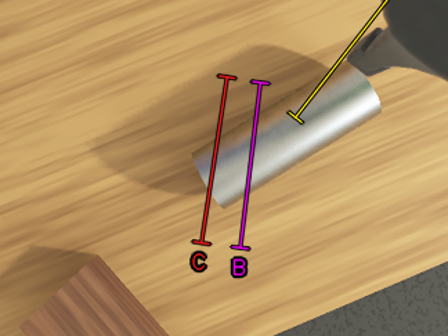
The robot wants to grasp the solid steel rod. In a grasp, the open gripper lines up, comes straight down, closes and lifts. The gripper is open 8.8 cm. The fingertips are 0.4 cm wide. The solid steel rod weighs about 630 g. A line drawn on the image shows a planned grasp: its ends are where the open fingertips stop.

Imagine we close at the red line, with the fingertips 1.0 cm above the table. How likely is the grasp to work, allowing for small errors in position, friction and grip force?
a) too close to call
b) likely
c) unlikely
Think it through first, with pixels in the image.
Open fingertips: (201, 242) and (227, 77)
Way in: clear.
The fingers overlap it by 2.4 cm from their tips.
They meet a corner or a slope.
That's too steep for friction to hold.
Answer: c
